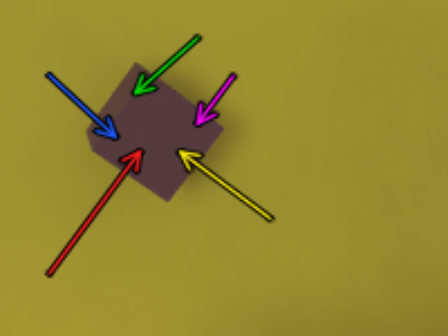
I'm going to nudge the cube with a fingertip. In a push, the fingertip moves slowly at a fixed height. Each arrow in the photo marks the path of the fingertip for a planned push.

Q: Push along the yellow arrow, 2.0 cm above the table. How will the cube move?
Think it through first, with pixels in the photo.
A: The push goes from [270, 218] to [180, 152].
In the photo, it goes mostly left.
The center of mass is at [151, 129].
The push's line passes through the center of mass.
Pushing left, through the center of mass, slides it with almost no turn.
Answer: It slides along with almost no turn.
